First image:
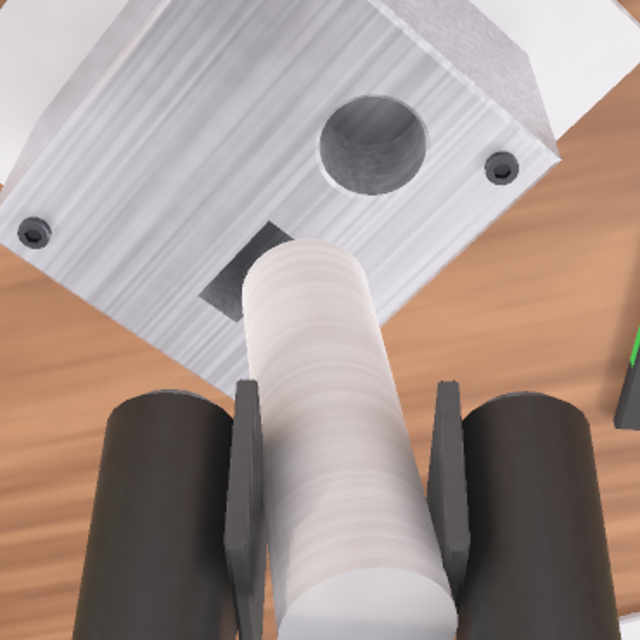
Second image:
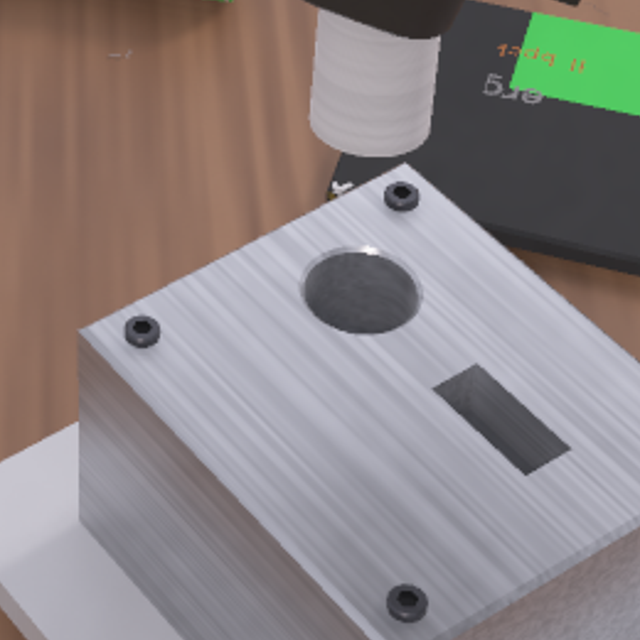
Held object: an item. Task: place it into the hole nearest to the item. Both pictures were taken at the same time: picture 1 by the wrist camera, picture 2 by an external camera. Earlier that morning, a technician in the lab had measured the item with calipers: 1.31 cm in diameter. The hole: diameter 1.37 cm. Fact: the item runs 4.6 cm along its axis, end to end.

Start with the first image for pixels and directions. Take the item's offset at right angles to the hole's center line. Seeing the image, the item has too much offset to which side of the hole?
The left
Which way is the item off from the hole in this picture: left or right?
left
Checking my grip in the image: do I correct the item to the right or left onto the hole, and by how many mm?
Right, 7.5 mm
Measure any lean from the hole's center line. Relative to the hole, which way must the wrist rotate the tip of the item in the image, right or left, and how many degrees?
Right, 8 degrees
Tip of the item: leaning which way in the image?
Left
